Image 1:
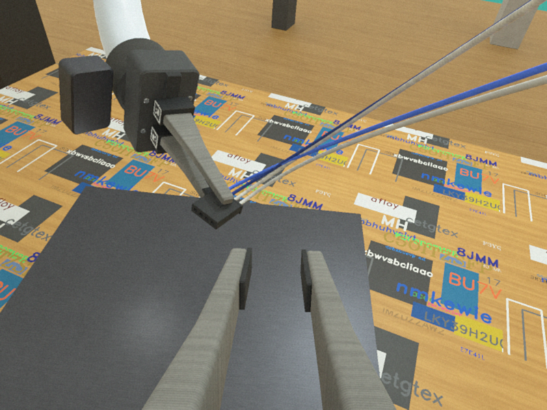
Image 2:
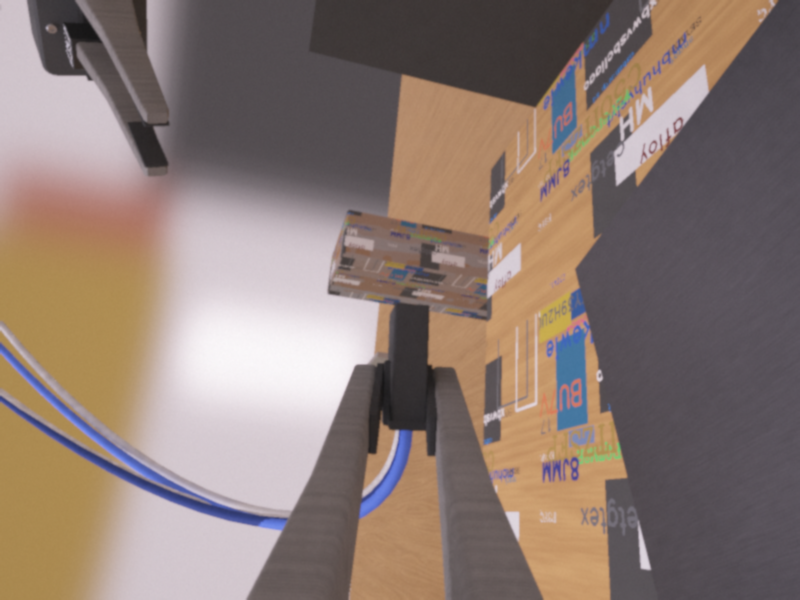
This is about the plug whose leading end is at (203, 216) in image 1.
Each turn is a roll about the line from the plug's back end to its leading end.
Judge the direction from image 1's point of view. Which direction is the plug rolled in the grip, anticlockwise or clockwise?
anticlockwise

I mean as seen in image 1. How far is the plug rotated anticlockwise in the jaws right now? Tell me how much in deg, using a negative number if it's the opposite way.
4

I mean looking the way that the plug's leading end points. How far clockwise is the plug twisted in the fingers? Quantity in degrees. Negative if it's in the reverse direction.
4
